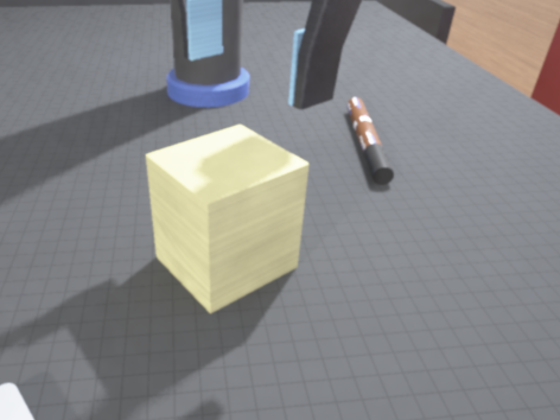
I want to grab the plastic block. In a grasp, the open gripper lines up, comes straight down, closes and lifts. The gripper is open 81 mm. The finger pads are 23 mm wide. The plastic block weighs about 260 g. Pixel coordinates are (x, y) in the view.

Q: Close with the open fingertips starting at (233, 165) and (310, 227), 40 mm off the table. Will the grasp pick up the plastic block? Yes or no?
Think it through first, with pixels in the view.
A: Way in: clear.
The fingers overlap it by 33 mm from their tips.
Width at the pads: 60 mm
Once gripped, the pads press on it head-on.
Weight: about 260 g
Center of mass: (226, 214), 30 mm horizontally from the middle of where it's gripped
The pads can hold that.
Answer: Yes
